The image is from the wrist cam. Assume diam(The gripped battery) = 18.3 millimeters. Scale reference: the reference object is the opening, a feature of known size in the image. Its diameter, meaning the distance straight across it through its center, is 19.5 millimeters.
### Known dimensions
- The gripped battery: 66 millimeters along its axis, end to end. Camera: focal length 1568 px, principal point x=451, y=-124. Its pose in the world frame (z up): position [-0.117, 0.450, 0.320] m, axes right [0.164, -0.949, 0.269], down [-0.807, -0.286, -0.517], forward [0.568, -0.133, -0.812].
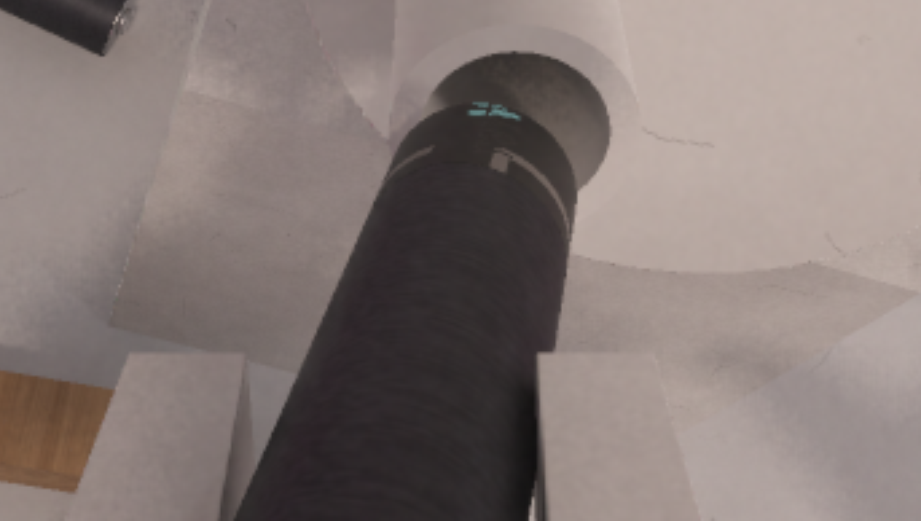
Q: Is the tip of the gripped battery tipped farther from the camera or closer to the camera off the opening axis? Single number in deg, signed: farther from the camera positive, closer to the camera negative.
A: 11.7
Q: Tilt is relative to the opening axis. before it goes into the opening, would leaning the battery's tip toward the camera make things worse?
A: no
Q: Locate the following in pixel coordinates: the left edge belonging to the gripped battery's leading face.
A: x=389, y=189
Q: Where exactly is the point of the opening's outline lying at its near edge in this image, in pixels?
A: x=511, y=51
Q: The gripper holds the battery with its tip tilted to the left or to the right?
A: The tip is tilted to the right.
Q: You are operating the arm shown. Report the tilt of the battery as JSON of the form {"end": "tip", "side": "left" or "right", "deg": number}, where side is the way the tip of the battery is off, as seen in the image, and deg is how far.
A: {"end": "tip", "side": "right", "deg": 7.6}
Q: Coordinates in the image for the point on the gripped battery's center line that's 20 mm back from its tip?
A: x=453, y=291
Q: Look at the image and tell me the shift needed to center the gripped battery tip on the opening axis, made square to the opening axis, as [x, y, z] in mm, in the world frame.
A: [0.7, -3.2, 1.1]
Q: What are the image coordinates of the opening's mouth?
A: x=514, y=134
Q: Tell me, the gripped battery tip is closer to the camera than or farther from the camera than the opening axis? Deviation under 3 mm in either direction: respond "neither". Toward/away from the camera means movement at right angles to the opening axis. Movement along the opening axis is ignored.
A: neither
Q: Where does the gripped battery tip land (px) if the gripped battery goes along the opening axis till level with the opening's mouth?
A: x=480, y=135
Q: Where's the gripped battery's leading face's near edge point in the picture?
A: x=480, y=101
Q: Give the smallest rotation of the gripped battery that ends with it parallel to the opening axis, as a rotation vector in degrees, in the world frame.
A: [6, -8, 10]
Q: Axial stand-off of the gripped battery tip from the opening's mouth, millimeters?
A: 9 mm
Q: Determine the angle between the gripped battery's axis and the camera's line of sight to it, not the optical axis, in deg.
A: 25.8
